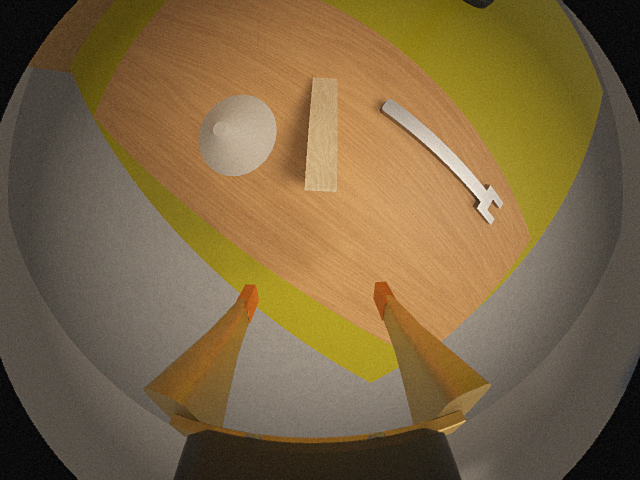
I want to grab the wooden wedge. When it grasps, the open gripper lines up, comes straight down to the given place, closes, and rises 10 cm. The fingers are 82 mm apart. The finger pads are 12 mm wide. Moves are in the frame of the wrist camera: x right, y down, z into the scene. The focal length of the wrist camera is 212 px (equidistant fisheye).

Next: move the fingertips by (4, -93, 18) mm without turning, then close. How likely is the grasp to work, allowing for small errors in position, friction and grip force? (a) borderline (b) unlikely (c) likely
c

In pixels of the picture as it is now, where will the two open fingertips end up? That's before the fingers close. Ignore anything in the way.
(269, 171) and (371, 169)

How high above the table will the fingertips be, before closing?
26 mm

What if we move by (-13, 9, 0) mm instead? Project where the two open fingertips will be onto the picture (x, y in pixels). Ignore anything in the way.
(241, 303) and (355, 303)

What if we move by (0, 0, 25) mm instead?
(266, 285) and (366, 283)
